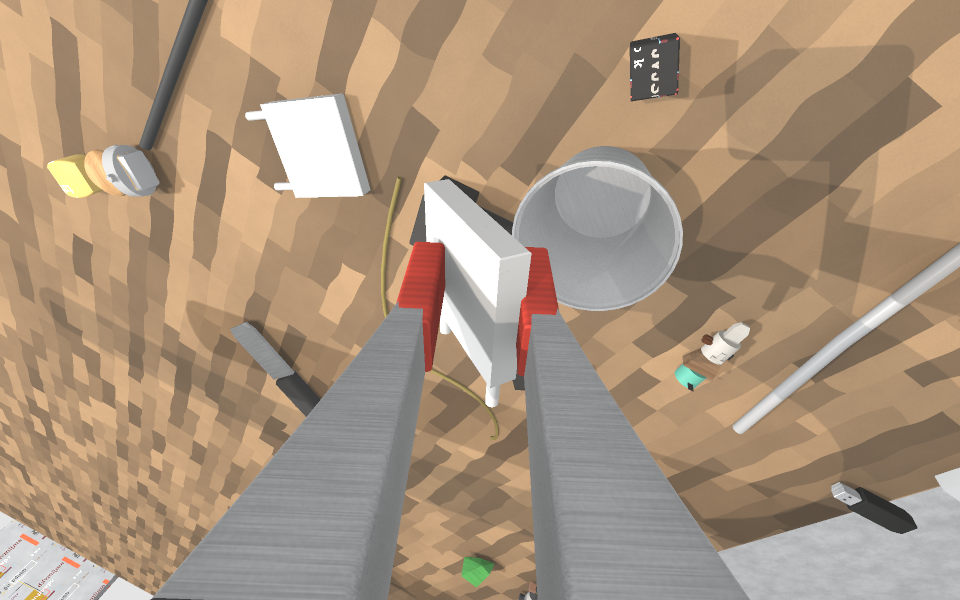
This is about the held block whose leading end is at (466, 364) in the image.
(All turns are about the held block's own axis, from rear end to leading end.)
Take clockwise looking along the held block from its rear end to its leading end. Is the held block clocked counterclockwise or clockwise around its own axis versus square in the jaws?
Counterclockwise
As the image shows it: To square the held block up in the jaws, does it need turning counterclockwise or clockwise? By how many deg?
Clockwise, 28°
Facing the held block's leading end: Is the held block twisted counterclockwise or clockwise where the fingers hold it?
Clockwise
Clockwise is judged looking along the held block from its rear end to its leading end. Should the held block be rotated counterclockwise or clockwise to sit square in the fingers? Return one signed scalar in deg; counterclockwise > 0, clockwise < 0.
-28
